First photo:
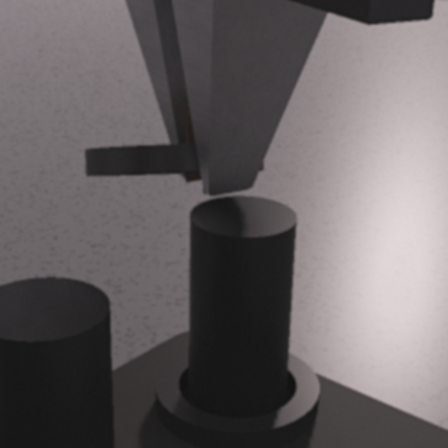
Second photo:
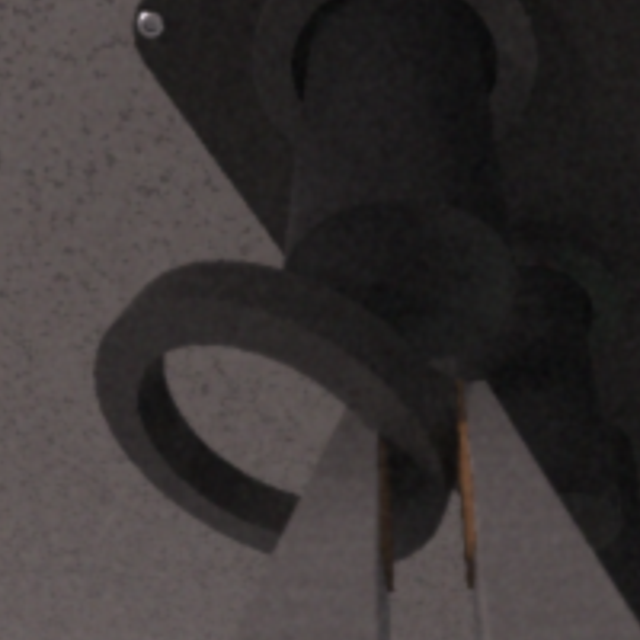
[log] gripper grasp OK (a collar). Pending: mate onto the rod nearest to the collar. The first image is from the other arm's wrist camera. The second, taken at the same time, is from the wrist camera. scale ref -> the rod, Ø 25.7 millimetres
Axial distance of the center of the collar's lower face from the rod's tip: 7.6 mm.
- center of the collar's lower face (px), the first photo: (175, 173)
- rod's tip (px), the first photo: (243, 215)
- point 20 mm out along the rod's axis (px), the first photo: (246, 135)
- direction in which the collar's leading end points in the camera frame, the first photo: [0.03, 1.00, 0.07]
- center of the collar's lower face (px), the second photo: (282, 411)
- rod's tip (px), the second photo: (399, 290)
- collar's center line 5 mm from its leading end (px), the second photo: (264, 443)
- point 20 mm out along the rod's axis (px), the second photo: (404, 442)
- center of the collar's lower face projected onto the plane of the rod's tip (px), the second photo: (286, 360)
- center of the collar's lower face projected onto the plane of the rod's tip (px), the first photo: (175, 203)
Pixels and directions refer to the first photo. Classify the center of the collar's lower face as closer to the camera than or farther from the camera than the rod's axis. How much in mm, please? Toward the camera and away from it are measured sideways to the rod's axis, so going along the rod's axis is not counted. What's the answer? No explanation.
7 mm farther
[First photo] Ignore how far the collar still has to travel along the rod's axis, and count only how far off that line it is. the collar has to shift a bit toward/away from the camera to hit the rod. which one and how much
toward, 7 mm
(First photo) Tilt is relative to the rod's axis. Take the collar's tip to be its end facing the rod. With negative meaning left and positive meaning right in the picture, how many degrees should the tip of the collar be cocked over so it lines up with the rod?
-3°
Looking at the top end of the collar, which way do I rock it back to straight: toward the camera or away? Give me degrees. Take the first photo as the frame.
Toward the camera, 20°
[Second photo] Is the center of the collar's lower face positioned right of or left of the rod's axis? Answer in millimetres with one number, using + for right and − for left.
-13
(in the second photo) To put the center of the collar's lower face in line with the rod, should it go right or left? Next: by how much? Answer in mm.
13 mm right
